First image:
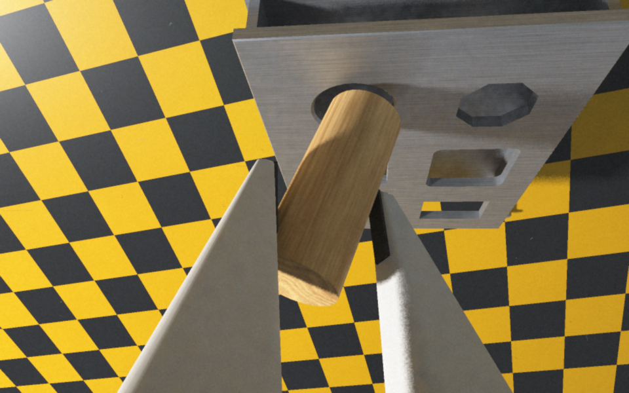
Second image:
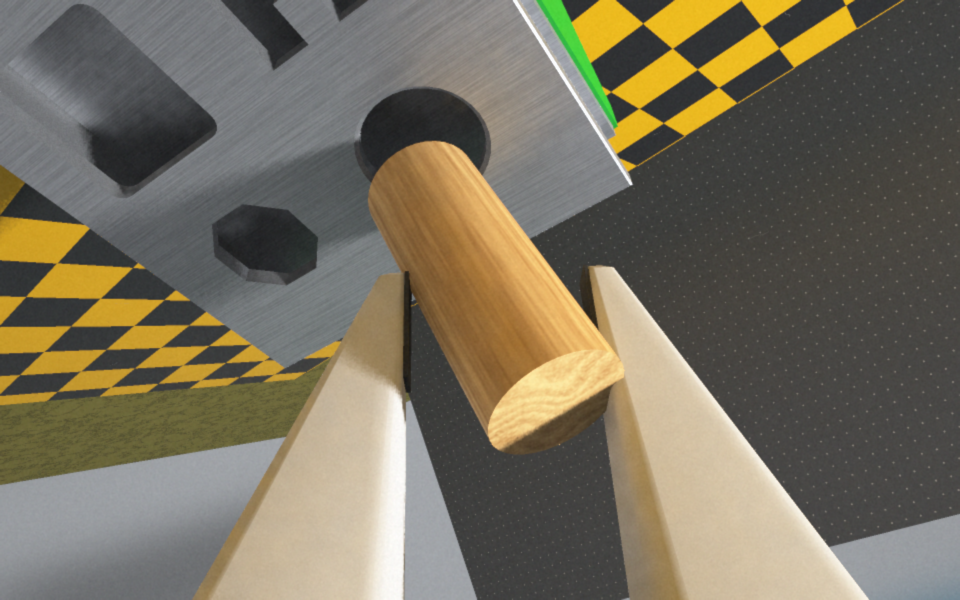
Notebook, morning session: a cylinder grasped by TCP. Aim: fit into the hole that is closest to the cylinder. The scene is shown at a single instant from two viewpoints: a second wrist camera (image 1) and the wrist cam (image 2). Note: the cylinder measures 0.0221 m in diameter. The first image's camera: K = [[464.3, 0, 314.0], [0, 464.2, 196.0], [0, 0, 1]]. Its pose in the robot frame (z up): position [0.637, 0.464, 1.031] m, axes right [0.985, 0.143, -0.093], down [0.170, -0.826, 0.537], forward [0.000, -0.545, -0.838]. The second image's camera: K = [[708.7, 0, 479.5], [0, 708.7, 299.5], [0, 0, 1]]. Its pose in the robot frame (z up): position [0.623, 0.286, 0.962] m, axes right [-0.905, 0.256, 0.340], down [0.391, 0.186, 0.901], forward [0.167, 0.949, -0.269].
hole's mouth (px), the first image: [353, 110]
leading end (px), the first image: [364, 119]
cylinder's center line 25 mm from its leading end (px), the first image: [336, 182]
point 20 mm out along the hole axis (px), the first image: [353, 167]
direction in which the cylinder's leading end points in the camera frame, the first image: [0.35, -0.77, 0.54]
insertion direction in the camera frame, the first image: [0.04, -0.91, 0.41]
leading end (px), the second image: [422, 191]
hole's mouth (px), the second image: [423, 149]
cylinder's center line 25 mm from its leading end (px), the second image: [473, 271]
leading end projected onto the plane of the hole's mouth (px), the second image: [423, 172]
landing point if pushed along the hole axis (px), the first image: [364, 101]

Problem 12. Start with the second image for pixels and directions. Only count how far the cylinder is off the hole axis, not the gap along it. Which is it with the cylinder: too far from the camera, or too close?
Too far from the camera, 5.5 mm.

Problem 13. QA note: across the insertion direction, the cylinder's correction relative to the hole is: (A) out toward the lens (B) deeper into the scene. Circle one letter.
A

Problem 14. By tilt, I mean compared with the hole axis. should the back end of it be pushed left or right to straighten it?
left
